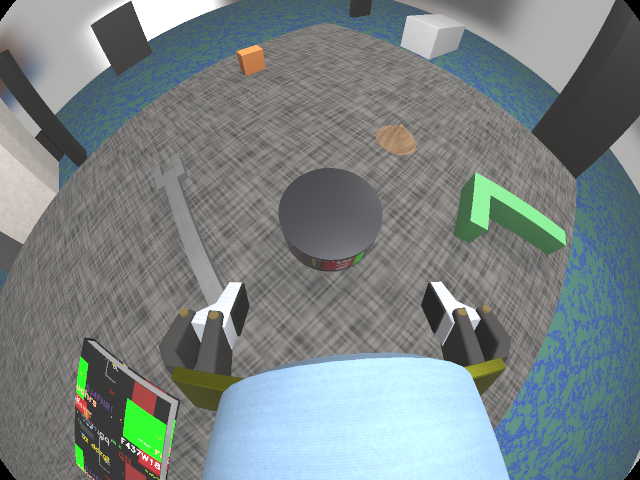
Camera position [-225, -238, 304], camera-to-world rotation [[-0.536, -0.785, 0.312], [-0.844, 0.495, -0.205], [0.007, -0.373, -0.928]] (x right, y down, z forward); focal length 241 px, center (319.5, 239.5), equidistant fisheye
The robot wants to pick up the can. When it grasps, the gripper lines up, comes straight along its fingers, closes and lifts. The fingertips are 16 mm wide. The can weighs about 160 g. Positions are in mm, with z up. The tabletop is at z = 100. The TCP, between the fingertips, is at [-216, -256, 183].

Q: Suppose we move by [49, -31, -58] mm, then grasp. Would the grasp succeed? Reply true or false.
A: true
